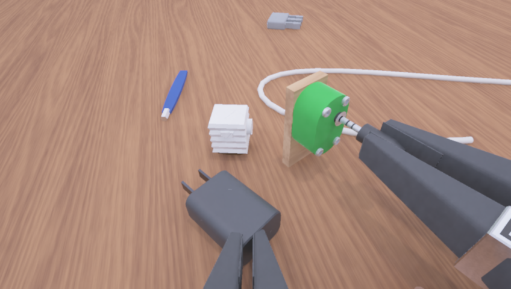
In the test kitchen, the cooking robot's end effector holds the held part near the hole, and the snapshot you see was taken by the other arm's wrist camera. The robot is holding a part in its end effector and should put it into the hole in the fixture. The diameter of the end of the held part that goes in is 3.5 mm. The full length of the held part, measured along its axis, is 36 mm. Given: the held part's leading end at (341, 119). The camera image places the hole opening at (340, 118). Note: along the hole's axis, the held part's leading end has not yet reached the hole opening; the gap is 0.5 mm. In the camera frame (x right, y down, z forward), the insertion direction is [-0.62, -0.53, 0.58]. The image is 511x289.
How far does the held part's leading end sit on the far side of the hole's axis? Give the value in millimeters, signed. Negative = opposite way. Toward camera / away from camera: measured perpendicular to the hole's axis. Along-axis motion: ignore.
0
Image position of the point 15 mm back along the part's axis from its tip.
(364, 133)
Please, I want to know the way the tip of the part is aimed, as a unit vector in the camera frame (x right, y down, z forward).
[-0.62, -0.53, 0.58]
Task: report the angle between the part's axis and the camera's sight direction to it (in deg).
65°
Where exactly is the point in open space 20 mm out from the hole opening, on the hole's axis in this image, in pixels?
(371, 137)
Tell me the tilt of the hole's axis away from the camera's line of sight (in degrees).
65°
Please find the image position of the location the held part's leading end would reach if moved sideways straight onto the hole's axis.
(341, 119)
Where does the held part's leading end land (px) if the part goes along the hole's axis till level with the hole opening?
(340, 118)
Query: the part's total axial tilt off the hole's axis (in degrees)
0°
